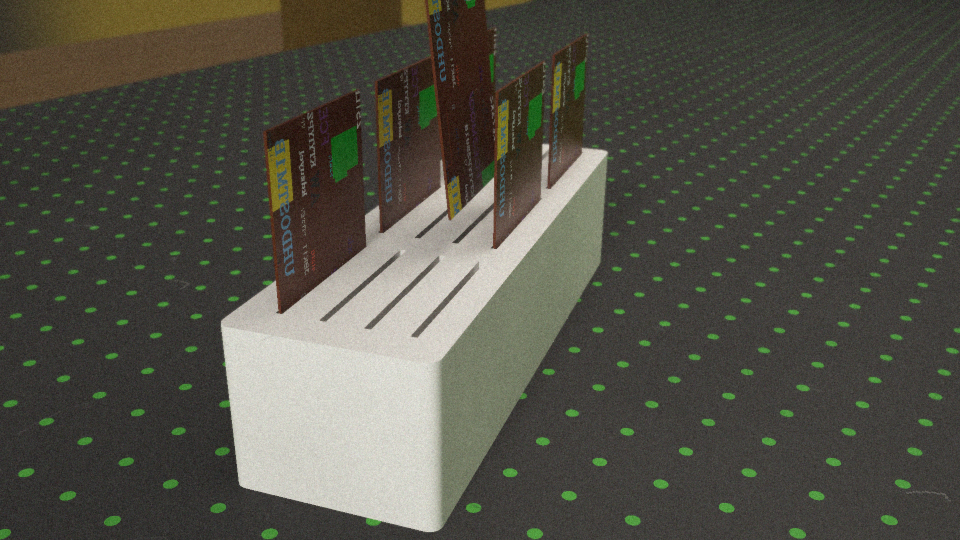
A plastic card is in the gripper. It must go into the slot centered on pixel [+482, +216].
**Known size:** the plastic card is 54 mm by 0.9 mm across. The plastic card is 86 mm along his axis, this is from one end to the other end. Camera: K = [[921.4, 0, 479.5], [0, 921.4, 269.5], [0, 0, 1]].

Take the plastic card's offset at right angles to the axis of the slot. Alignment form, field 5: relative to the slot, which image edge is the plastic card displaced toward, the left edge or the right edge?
Left edge
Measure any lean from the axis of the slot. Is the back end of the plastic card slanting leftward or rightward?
It slants leftward.
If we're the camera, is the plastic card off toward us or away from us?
toward us
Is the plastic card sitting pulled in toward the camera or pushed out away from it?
Pulled in toward the camera, 6.9 mm.
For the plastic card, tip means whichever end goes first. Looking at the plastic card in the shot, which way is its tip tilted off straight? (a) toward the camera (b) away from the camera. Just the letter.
a
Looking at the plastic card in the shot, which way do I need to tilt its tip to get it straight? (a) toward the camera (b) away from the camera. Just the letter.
b
